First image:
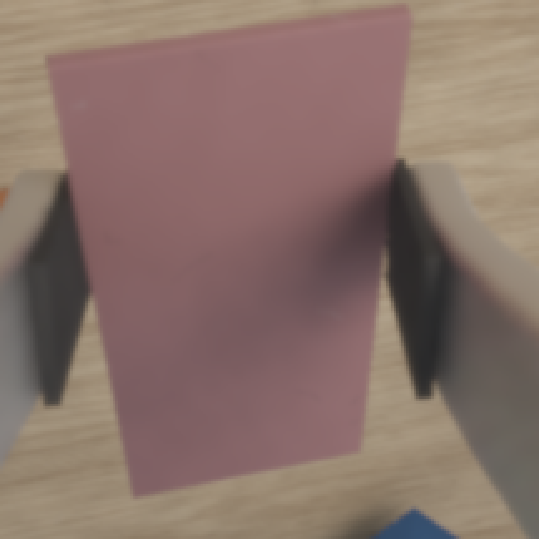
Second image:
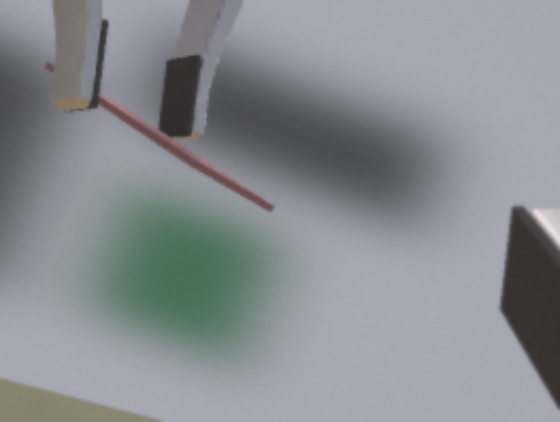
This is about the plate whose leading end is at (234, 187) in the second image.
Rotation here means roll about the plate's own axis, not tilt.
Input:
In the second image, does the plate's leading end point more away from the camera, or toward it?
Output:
toward
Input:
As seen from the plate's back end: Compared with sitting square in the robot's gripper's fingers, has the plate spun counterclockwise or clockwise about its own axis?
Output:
counterclockwise
